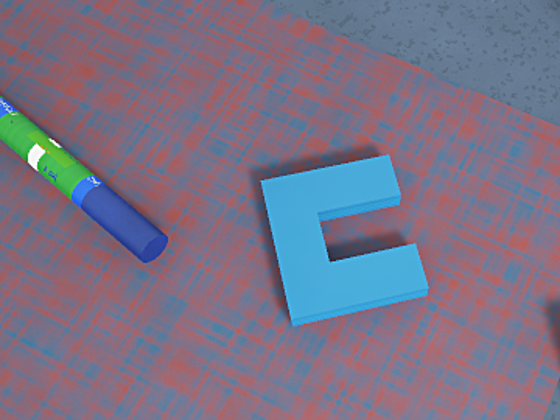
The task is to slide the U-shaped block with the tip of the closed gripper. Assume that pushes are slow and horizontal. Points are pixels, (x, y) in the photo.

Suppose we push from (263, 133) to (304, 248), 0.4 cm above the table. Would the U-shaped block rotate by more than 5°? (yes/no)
yes
